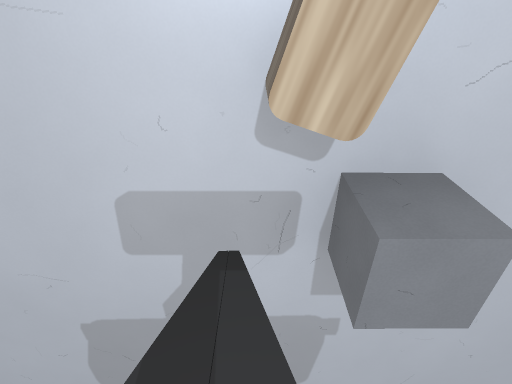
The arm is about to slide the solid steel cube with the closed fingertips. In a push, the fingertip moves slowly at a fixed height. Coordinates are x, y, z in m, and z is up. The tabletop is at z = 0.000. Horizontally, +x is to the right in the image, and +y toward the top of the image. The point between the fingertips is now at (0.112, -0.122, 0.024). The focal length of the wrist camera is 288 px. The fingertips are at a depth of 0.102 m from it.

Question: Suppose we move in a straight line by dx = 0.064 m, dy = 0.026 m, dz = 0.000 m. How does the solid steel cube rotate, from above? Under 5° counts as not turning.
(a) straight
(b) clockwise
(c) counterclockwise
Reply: b
